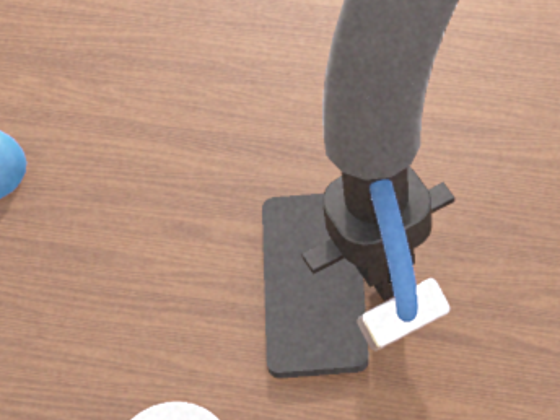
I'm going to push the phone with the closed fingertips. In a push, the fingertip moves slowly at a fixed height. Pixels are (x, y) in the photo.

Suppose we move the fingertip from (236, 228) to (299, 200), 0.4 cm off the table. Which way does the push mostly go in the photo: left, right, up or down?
right

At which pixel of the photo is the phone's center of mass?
(314, 282)

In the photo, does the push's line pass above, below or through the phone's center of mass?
Above it

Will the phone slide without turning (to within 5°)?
No.
